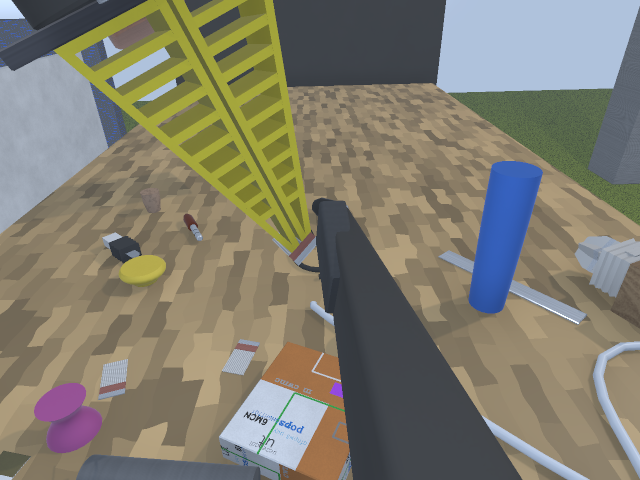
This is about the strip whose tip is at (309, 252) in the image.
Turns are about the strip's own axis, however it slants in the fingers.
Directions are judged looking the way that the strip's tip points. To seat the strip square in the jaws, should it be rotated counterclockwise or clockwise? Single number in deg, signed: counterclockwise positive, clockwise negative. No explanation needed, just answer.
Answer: 16

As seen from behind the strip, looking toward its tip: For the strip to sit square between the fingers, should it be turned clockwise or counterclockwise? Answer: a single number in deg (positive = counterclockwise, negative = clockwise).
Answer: 16

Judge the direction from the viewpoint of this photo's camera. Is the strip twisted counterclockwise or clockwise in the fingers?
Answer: Counterclockwise
